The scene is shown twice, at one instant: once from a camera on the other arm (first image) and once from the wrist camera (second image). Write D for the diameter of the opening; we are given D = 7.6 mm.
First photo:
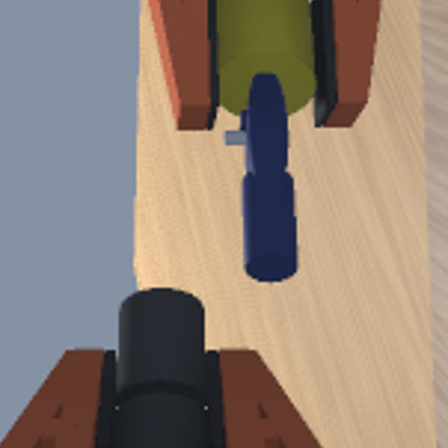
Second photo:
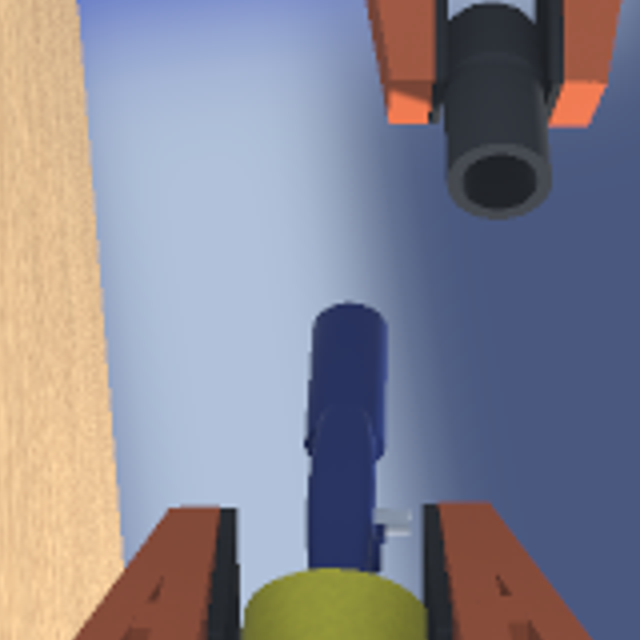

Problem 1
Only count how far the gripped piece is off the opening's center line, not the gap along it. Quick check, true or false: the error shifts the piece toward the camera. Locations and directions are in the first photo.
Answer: False
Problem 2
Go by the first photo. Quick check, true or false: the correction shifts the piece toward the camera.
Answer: True
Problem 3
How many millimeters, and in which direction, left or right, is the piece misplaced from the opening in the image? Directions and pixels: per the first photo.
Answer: 14.1 mm, right
